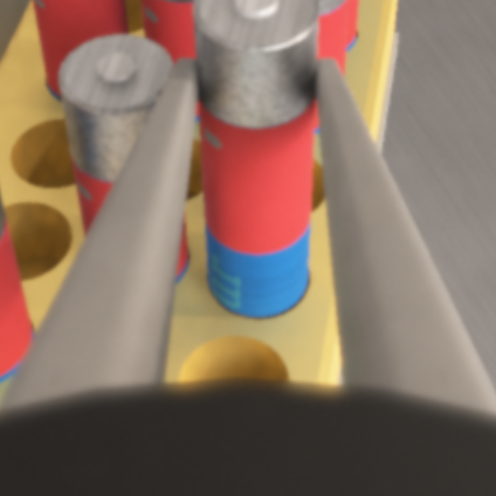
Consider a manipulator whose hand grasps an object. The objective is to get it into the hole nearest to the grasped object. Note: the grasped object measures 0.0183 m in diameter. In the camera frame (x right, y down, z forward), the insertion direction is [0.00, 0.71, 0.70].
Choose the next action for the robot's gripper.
It's lined up and straight, so guide it straight in.
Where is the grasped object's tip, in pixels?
(258, 276)
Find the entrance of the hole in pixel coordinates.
(258, 276)
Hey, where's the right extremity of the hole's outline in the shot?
(310, 276)
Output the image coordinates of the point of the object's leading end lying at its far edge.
(257, 236)
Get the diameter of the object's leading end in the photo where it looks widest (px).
100
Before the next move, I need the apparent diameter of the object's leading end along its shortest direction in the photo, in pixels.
81
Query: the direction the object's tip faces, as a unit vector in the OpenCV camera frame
[0.00, 0.71, 0.71]
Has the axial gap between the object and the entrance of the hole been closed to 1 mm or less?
Yes
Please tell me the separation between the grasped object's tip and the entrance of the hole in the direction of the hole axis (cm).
0.02
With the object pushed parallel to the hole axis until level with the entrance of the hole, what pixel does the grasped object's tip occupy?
(258, 276)
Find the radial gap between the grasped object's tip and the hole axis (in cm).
0.02
